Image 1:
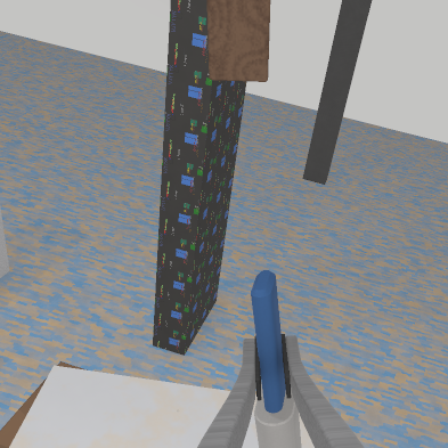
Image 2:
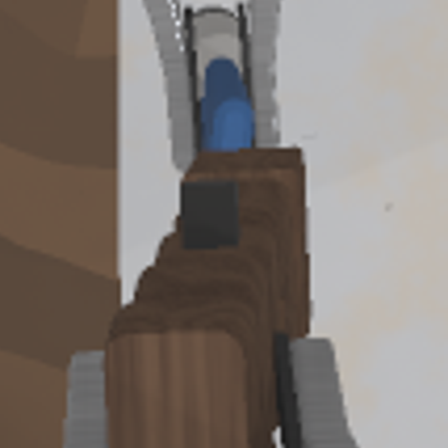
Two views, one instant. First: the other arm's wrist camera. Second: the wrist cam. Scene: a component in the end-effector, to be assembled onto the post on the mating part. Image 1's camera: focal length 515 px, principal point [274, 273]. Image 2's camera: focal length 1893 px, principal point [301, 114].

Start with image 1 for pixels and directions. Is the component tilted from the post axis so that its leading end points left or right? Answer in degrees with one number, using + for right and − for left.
-6.6
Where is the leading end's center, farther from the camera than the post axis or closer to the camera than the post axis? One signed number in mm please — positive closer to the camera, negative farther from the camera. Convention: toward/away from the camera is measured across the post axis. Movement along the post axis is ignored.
0.4
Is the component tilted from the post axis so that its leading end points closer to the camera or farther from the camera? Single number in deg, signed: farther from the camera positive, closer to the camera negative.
4.1
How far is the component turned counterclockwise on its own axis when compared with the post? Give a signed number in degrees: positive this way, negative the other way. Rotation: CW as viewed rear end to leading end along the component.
9.8
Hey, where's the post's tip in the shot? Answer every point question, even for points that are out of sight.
[263, 279]
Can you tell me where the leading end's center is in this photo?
[240, 70]
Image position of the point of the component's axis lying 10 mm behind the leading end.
[240, 26]
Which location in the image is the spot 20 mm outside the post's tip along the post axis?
[256, 221]
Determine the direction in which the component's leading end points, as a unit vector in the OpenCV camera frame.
[-0.04, 0.83, 0.56]
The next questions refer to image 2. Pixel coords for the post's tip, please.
[231, 148]
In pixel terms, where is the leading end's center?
[254, 236]
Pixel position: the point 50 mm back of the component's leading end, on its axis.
[223, 323]
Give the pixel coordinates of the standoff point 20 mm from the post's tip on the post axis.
[237, 173]
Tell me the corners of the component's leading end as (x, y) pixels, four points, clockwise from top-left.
[196, 150], [303, 146], [312, 322], [205, 325]
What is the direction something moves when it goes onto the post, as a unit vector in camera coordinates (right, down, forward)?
[-0.08, -0.17, 0.98]
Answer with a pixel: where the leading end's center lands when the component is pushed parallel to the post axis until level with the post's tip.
[231, 145]
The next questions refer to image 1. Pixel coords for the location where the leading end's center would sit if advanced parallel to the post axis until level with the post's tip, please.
[262, 280]
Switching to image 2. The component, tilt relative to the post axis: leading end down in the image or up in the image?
Down
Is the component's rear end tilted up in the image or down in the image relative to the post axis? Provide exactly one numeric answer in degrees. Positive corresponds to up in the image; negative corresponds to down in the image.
3.4
